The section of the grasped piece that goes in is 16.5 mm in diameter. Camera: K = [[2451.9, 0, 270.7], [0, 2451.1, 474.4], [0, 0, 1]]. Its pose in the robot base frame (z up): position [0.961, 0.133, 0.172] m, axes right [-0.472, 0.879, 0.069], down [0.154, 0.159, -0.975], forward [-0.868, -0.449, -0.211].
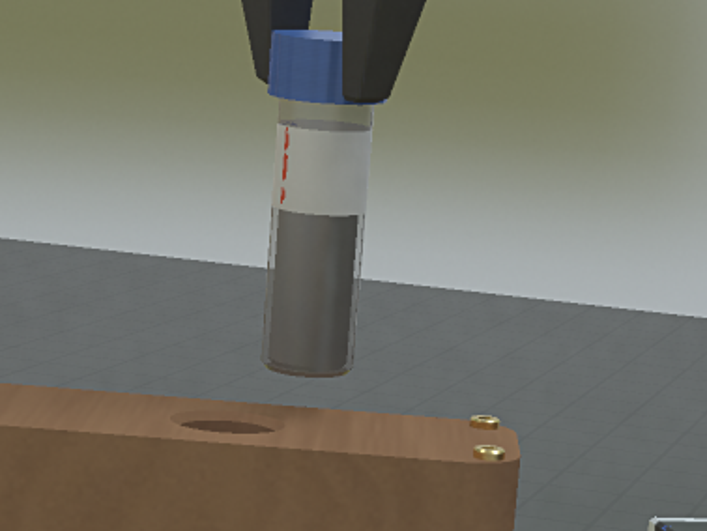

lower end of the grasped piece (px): (306, 368)
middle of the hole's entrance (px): (227, 421)
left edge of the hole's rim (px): (178, 418)
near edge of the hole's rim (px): (226, 431)
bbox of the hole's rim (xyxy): [178, 412, 276, 431]
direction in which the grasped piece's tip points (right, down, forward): [-0.07, 0.97, 0.25]
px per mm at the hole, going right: 5.8
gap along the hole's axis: 7.9 mm
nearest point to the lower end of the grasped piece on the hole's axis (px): (230, 376)
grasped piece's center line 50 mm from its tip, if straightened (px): (327, 84)
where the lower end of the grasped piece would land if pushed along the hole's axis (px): (303, 412)

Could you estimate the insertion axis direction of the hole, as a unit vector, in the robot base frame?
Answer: [0.00, 0.00, -1.00]

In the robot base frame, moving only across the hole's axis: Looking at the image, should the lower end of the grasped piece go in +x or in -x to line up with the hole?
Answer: +x

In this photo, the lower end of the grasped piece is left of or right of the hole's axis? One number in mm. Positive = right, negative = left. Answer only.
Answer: 13.2

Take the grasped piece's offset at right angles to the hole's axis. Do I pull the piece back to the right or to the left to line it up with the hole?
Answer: left

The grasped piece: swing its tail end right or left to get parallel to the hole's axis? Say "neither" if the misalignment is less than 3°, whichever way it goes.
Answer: neither

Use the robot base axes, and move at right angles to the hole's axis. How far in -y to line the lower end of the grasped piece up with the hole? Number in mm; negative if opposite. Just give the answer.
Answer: 5.3

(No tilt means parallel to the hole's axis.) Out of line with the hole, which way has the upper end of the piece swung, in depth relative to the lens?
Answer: Toward the lens

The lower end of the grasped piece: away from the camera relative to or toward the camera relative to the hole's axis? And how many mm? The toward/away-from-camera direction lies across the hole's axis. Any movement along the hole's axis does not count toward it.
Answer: away, 13.7 mm

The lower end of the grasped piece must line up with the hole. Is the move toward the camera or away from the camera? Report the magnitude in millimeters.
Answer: toward, 13.7 mm

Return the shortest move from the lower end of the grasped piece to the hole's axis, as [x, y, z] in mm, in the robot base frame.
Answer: [18.3, -5.3, 0.0]
